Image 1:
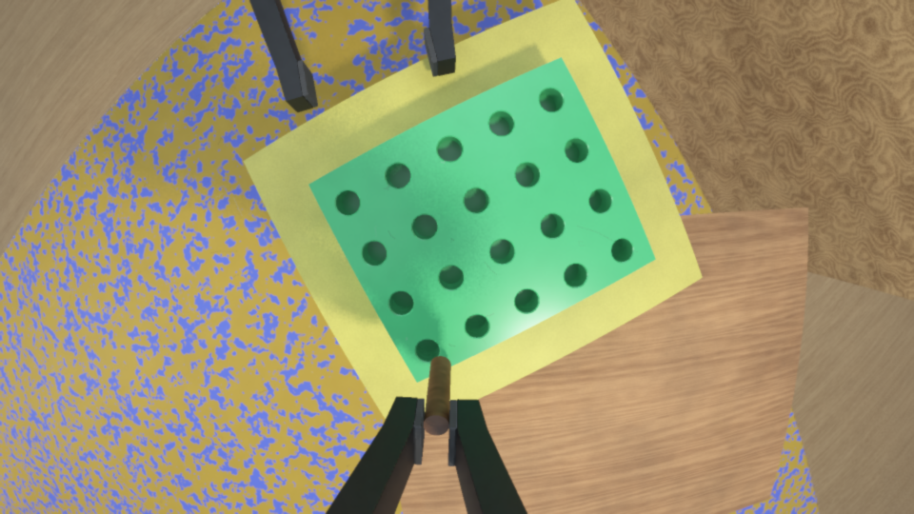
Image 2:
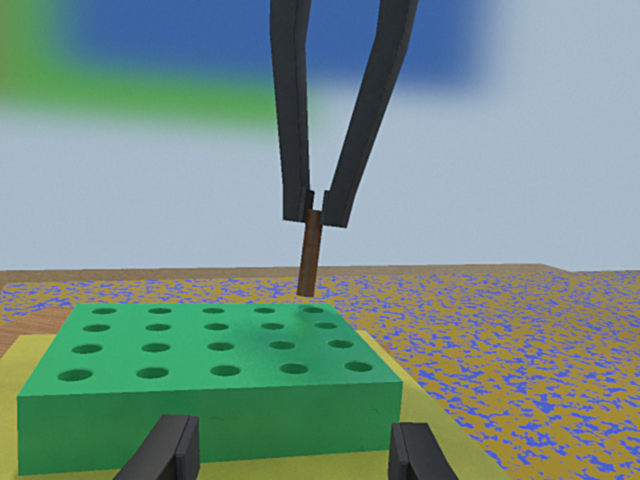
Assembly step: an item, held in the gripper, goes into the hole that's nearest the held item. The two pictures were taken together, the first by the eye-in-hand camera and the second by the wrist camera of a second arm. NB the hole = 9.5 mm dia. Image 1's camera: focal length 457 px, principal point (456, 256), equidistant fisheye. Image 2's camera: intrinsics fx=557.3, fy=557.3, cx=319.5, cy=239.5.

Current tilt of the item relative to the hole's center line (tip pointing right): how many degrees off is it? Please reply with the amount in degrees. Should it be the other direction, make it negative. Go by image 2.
-4
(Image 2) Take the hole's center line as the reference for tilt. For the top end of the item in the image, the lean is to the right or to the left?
right
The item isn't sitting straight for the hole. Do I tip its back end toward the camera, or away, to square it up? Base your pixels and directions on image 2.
Toward
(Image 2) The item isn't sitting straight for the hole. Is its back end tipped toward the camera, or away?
Away
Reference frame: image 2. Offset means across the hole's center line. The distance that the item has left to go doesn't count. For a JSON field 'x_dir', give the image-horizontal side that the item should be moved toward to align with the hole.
right
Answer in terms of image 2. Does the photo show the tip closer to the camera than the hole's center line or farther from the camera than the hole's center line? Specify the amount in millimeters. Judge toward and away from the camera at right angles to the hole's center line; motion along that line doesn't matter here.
5.4 mm farther
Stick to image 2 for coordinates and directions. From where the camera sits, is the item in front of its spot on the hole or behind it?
behind
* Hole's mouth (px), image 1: (427, 350)
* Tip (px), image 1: (440, 365)
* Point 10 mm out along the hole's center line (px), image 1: (426, 359)
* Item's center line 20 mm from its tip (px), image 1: (438, 393)
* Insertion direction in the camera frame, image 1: [-0.03, -0.14, 0.99]
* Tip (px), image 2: (305, 295)
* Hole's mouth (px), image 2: (313, 309)
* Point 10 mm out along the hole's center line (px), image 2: (314, 288)
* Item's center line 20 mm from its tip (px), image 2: (310, 252)
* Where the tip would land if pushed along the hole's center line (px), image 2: (304, 306)
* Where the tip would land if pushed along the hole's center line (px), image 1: (440, 360)
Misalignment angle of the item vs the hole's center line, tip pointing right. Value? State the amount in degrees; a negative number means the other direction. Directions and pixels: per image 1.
1
